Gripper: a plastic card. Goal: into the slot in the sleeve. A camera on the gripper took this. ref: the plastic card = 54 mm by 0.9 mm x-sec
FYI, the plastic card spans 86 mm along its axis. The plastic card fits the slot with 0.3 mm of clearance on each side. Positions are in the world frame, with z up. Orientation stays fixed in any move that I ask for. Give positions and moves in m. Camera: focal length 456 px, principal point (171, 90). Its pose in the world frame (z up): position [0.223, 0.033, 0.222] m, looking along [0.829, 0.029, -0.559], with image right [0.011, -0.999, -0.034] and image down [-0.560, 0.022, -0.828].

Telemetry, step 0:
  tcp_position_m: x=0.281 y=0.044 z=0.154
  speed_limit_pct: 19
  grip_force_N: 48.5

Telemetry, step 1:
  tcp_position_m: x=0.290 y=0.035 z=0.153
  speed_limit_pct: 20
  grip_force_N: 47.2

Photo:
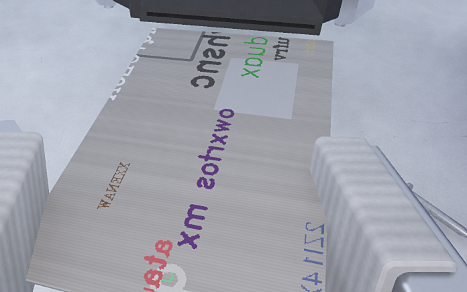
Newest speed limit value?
20%
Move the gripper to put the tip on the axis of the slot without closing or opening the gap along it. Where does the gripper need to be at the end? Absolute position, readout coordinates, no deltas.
x=0.290 y=0.037 z=0.153
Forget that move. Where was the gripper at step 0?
x=0.281 y=0.044 z=0.154
